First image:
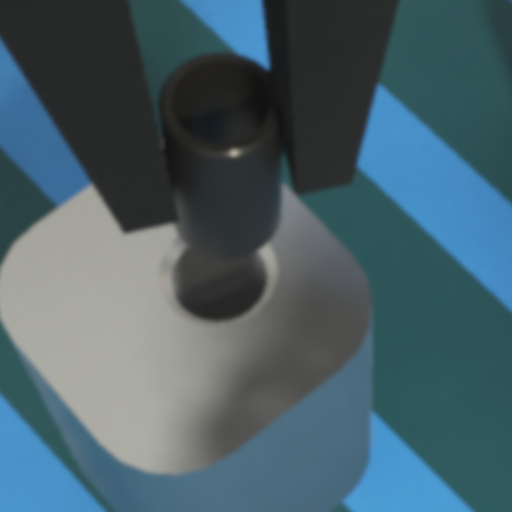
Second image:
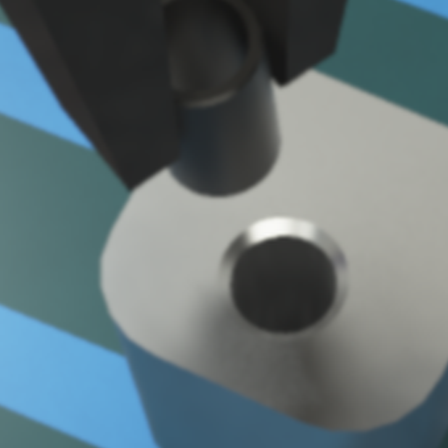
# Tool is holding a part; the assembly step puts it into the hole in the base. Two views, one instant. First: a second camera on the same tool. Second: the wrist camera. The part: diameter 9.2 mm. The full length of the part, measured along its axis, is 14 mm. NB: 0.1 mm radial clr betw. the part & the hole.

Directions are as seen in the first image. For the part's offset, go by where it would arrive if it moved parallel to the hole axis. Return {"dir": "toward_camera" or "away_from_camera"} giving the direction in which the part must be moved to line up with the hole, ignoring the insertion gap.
{"dir": "away_from_camera"}
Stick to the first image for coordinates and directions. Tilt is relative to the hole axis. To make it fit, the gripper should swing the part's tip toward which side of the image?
Right
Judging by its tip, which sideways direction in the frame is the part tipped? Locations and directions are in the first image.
Left
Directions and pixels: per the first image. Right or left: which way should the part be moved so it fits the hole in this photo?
left
